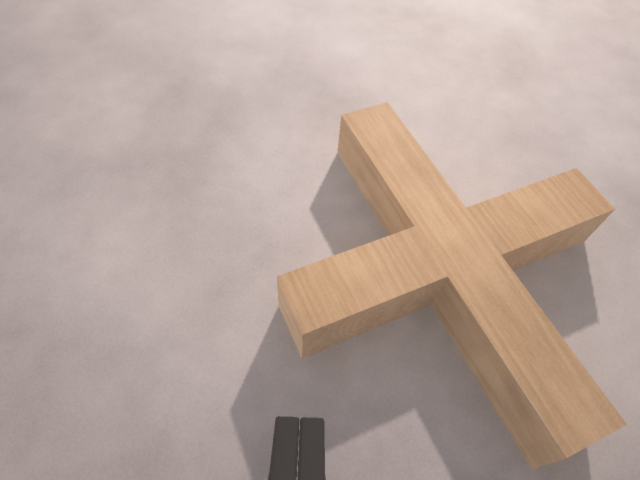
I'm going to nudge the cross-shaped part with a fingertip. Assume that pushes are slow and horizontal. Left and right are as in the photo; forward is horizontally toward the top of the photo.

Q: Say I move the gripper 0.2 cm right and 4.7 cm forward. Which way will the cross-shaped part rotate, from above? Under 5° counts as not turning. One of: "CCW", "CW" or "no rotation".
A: CW

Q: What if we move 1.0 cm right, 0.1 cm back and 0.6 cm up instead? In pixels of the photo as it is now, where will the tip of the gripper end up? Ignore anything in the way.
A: (335, 424)

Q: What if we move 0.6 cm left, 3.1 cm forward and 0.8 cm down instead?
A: (282, 338)

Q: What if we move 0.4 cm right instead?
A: (312, 426)
